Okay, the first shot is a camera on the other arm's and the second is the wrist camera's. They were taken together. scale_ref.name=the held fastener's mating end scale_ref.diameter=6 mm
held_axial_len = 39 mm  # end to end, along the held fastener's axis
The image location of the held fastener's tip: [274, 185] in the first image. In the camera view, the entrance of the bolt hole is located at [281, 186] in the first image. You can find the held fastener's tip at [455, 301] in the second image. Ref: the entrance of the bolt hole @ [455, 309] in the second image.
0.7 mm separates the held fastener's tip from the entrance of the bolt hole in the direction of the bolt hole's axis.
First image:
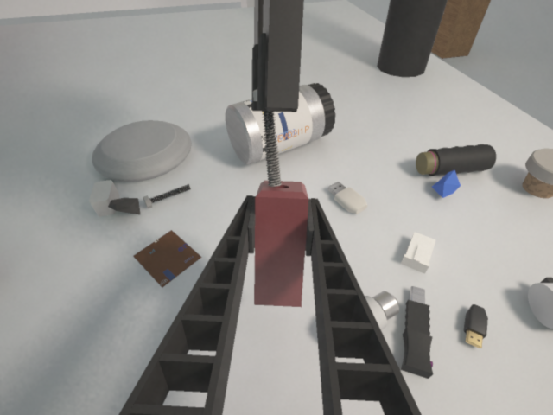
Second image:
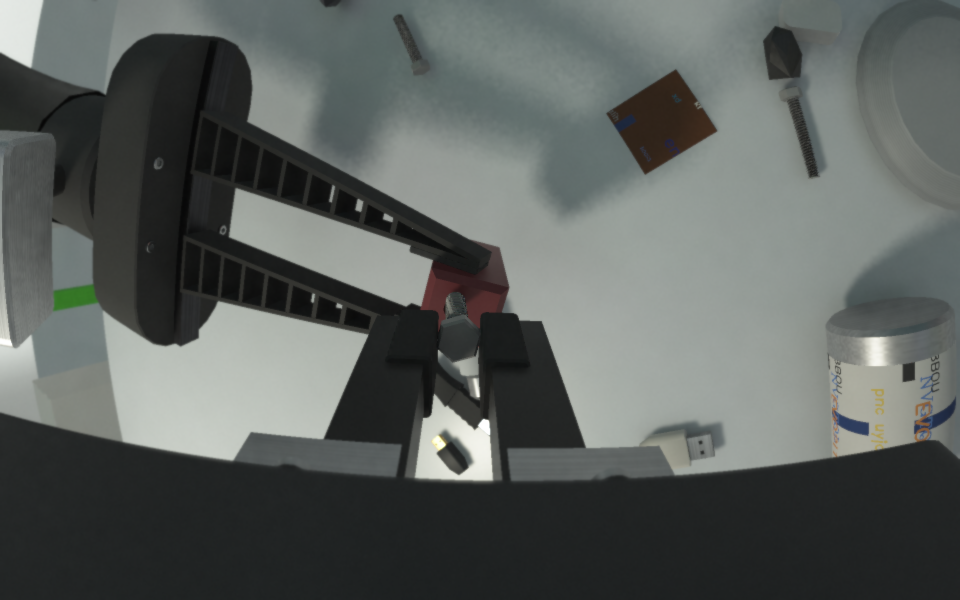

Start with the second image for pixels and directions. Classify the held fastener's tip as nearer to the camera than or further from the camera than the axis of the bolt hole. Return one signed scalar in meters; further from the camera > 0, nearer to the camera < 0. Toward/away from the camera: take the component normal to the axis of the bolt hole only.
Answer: -0.0029
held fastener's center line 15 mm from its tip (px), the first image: [271, 150]
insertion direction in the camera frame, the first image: [-0.03, 0.95, 0.30]
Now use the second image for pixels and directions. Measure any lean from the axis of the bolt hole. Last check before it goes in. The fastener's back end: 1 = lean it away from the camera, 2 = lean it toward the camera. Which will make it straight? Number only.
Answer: 1
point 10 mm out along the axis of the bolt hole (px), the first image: [282, 163]
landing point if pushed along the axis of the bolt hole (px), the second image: [455, 300]
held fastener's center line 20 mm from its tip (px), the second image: [456, 318]
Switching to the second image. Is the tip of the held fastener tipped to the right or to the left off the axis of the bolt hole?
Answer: left
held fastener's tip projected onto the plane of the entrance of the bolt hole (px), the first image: [274, 186]
